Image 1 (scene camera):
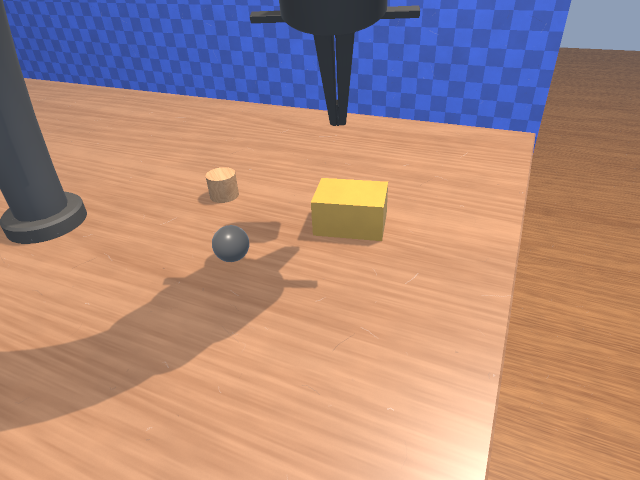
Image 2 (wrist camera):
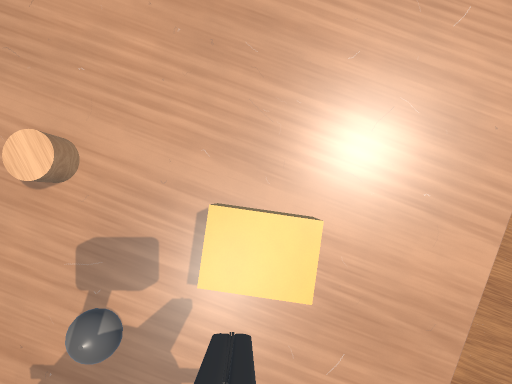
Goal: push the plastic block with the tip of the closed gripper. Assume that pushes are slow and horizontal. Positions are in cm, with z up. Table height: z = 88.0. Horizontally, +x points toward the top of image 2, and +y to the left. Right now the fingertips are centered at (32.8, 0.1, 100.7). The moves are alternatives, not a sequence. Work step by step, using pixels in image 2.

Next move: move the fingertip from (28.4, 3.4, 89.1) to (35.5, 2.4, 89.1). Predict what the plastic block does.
Center of mass: (260, 249)
Path: (202, 328) to (215, 234)
Looking along the push, its line passes 3.5 cm left of the center of mass.
Pushing on the left turns it clockwise.
Answer: It slides, and turns clockwise by about 35° (seen from above).

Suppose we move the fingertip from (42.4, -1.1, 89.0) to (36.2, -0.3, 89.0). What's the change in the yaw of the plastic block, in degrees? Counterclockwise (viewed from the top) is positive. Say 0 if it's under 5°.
Center of mass: (260, 249)
Path: (262, 145) to (250, 225)
Looking along the push, its line passes 1.0 cm right of the center of mass.
Pushing on the right turns it counterclockwise.
Answer: 11

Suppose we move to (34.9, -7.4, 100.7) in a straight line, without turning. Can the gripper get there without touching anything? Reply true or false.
Path of the gripper's tip: (232, 340) to (423, 286)
Height above the table: 12.7 cm to 12.7 cm
Nothing is in the way.
Answer: true

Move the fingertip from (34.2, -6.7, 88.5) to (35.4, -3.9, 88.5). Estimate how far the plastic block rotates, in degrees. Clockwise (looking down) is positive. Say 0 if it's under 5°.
Center of mass: (260, 249)
Path: (333, 250) to (297, 235)
Looking along the push, its line passes 1.8 cm right of the center of mass.
Pushing on the right turns it counterclockwise.
Answer: -6

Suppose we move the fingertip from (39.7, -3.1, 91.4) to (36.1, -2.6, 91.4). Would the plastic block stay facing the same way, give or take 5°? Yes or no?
Center of mass: (260, 249)
Path: (290, 179) to (283, 231)
Looking along the push, its line passes 1.4 cm left of the center of mass.
Pushing on the left turns it clockwise.
Answer: No

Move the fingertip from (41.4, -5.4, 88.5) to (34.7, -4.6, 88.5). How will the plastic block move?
Center of mass: (260, 249)
Path: (316, 159) to (305, 244)
Looking along the push, its line passes 3.5 cm left of the center of mass.
Pushing on the left turns it clockwise.
Answer: It slides, and turns clockwise by about 40° (seen from above).
